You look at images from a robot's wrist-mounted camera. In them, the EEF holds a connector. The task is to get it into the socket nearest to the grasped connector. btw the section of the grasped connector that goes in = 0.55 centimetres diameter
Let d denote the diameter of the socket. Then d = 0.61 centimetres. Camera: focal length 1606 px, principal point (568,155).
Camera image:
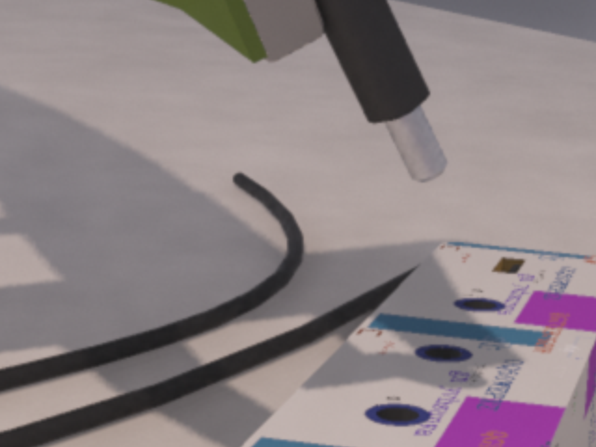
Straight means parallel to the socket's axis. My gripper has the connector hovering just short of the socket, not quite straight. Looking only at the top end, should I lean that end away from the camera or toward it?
Away from the camera.
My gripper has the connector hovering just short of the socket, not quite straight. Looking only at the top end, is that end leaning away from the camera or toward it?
Toward the camera.
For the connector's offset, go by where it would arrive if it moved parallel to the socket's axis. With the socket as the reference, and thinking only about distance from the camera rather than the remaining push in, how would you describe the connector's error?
Further from the camera than the target
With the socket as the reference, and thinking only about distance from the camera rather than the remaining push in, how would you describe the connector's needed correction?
Closer to the camera
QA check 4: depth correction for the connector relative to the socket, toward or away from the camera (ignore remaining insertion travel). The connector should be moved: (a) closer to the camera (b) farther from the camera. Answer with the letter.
a
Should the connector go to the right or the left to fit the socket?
It should go to the left.
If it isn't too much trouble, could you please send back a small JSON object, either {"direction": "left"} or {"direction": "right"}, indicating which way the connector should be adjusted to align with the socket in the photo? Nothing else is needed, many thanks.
{"direction": "left"}
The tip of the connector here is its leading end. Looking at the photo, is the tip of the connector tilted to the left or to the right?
To the right.
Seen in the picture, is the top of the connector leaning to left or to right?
left
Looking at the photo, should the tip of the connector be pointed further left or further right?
It should be pointed further left.
